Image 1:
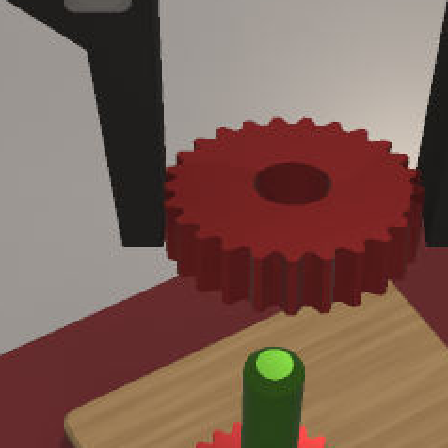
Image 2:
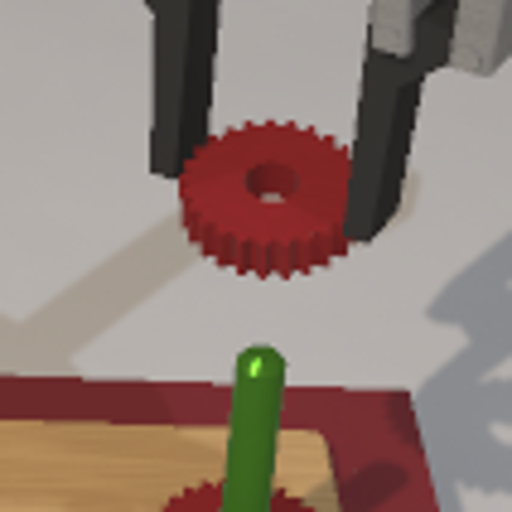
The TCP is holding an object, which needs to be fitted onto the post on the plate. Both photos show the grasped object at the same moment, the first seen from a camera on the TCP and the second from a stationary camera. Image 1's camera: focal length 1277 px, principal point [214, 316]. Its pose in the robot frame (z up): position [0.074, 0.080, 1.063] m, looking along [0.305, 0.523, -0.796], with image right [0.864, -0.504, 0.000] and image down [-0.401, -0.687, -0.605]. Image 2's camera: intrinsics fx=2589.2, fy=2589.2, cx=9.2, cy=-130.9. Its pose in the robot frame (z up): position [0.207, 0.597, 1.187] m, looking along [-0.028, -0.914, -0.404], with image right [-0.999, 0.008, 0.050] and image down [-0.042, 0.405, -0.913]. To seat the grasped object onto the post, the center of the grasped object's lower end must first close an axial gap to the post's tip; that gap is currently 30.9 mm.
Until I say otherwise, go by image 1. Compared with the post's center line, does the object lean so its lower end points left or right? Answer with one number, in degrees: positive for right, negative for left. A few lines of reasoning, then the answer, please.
Lower end at [290, 235]
10 mm back along its center line: [292, 174]
If it were straight, that would be at [294, 185]
The difference has a component of 2.5 px left
At about 7.62 px/mm, that's 2.5 / 7.62 = 0.3 mm
Its back end leans asin(0.3 / 10) = 2° that way, so its lower end points right
Final answer: 2
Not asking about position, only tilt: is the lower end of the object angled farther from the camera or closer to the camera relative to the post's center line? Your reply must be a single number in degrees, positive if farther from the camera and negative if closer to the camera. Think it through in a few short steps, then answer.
If it were straight, the object would be seen about 41° from end-on
It's seen about 55° from end-on
Its back end leans 55 - 41 = 14° farther from the camera, so its lower end points closer to the camera
Final answer: -14
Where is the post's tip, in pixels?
[274, 364]
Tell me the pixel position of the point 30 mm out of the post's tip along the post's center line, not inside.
[282, 239]
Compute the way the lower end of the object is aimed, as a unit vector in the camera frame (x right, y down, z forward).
[0.01, 0.78, 0.63]
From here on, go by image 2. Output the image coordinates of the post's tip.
[262, 352]
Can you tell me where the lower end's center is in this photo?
[272, 214]
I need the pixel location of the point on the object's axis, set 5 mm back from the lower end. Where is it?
[272, 195]
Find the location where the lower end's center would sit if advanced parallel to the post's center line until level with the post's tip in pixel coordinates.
[257, 350]
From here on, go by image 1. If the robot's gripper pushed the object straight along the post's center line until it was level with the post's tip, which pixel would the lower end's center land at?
[281, 364]
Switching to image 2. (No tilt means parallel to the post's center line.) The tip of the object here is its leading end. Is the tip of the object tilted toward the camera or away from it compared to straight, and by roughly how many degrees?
Away from the camera, 13°
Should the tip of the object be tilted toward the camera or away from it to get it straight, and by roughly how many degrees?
Toward the camera, 13°
